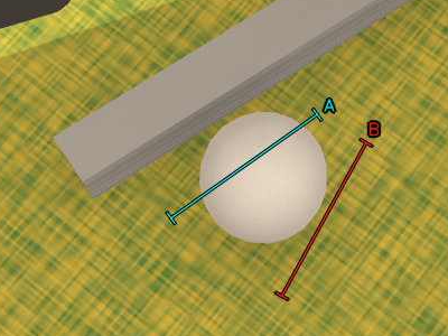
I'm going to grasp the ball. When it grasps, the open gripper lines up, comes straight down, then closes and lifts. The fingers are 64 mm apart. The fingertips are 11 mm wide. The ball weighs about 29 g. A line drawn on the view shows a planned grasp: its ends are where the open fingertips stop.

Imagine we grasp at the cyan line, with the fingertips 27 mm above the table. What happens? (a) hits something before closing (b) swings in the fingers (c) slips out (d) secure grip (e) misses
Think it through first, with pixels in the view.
Open fingertips: [170, 218] and [317, 114]
Way in: clear.
The fingers overlap it by 18 mm from their tips.
Width at the pads: 43 mm
Once gripped, the pads press on it about 10° from head-on.
Weight: about 29 g
Center of mass: [263, 179], 6 mm horizontally from the middle of where it's gripped
The pads can hold that.
Answer: d
